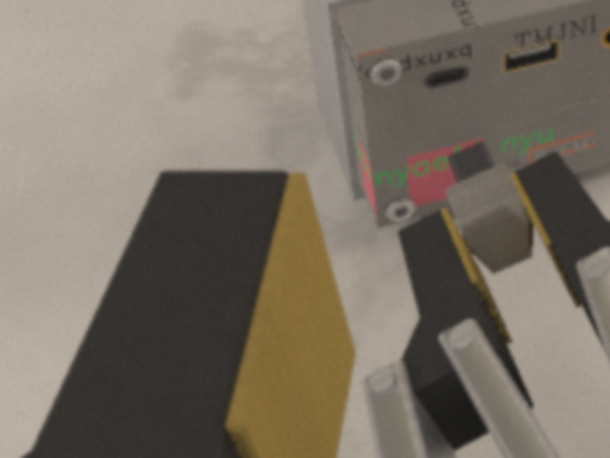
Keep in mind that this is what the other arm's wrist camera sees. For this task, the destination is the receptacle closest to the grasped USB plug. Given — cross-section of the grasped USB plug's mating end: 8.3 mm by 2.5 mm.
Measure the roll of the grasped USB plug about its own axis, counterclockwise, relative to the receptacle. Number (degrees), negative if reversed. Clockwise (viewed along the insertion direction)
17
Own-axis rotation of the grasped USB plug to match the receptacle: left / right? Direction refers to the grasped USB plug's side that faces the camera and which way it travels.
Right
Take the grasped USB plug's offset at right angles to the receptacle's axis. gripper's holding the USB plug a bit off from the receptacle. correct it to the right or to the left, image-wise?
to the right
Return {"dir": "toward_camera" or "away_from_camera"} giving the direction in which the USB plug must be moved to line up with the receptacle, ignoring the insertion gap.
{"dir": "away_from_camera"}
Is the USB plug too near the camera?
Yes
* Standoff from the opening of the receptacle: 26 mm
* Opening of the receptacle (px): (446, 77)
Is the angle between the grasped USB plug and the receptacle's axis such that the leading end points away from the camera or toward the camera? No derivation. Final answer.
Toward
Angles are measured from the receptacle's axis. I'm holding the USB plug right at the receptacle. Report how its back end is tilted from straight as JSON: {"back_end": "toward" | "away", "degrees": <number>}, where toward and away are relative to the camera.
{"back_end": "away", "degrees": 21}
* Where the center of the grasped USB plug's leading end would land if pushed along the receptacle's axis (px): (429, 72)
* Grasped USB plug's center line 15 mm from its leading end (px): (492, 215)
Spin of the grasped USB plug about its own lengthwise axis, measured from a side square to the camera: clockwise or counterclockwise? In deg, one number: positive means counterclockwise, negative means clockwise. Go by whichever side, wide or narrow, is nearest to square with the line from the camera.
3
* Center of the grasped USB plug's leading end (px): (466, 149)
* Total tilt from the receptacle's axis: 22 deg
